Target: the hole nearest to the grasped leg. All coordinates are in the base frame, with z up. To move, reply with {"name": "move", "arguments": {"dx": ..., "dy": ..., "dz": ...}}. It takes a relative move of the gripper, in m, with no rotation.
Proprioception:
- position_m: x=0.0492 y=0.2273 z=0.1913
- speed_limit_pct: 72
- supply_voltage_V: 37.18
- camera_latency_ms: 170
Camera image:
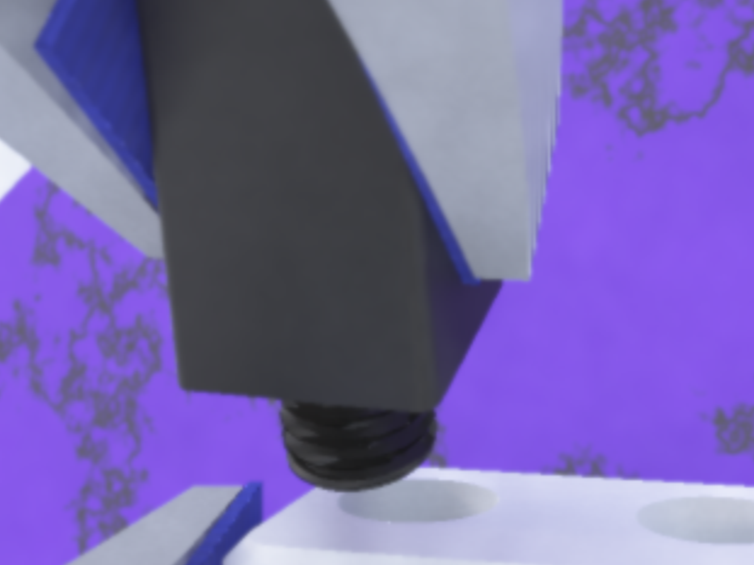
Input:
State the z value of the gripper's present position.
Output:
0.1913
